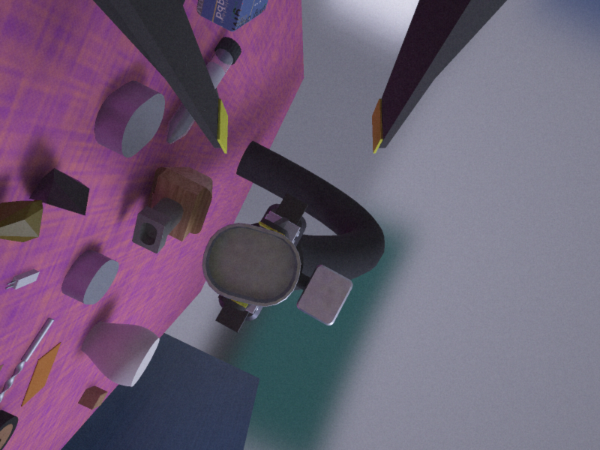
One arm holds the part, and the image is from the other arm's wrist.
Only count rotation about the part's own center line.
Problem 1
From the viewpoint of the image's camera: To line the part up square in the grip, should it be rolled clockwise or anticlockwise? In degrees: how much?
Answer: Clockwise, 13 deg
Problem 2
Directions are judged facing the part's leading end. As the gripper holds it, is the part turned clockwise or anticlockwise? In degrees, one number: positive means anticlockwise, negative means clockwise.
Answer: +13
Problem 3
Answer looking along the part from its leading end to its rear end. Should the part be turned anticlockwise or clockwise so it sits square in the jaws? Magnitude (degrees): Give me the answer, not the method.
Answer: Clockwise, 13 deg
